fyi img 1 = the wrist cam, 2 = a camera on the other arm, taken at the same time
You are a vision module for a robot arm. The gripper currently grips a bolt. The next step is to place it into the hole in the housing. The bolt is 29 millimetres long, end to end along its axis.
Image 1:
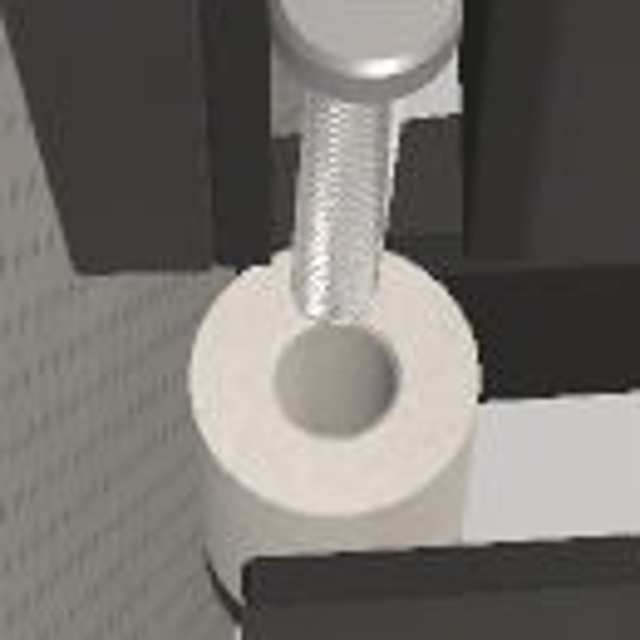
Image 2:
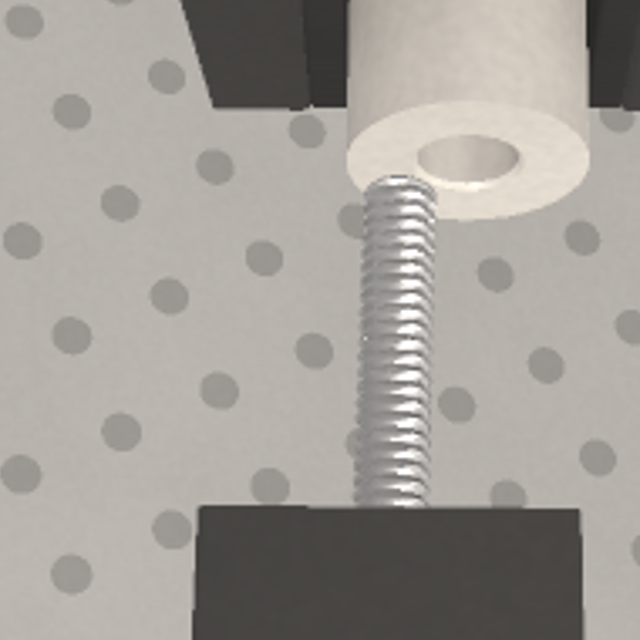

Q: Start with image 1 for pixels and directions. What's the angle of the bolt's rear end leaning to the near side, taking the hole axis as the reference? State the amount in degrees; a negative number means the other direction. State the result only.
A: -1
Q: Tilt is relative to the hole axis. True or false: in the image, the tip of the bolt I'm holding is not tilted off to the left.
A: False
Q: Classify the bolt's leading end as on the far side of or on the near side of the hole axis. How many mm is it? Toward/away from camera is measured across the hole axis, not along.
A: far side, 4 mm
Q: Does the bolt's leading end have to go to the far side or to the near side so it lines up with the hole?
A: near side
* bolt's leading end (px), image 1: (333, 287)
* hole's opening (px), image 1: (334, 377)
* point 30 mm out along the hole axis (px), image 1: (338, 98)
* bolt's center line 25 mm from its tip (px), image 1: (361, 34)
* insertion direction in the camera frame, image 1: [0.04, 0.25, 0.97]
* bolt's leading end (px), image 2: (400, 192)
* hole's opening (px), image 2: (467, 163)
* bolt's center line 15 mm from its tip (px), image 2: (392, 444)
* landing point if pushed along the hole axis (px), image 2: (400, 162)
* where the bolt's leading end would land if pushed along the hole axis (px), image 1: (332, 301)
